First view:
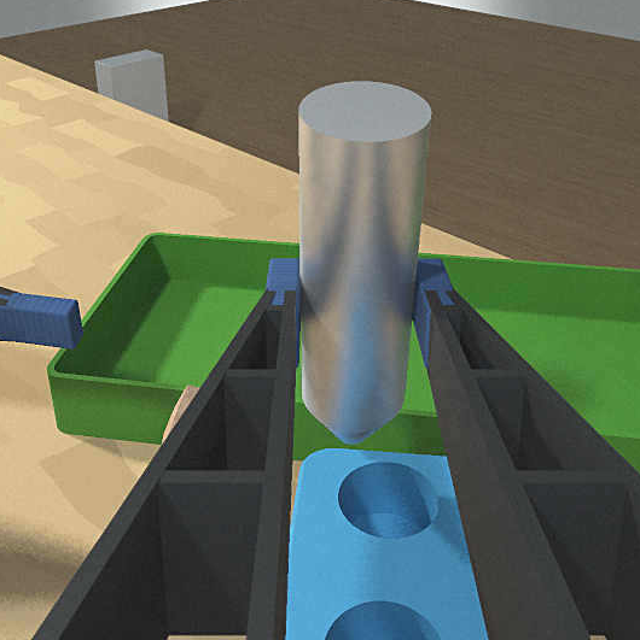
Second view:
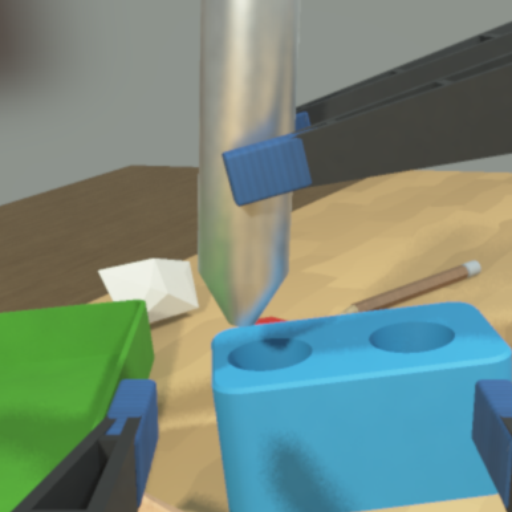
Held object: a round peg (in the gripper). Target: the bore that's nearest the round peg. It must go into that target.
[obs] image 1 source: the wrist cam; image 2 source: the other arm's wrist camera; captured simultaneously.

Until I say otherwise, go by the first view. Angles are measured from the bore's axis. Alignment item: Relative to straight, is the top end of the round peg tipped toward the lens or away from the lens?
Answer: The top end is tipped 8° toward the lens.
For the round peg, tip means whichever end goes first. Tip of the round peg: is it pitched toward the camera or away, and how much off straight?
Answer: Away, 8°
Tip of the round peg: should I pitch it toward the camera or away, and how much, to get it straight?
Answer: Toward, 8°
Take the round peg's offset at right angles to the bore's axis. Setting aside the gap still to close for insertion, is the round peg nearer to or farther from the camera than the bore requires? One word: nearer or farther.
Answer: farther
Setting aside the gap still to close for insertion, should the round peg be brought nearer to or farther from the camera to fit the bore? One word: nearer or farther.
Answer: nearer
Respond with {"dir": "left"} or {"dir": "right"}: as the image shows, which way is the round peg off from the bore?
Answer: {"dir": "left"}
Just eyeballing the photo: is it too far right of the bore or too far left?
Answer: It's too far left.
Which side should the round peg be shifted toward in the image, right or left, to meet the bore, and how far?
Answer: Right, 10.5 mm
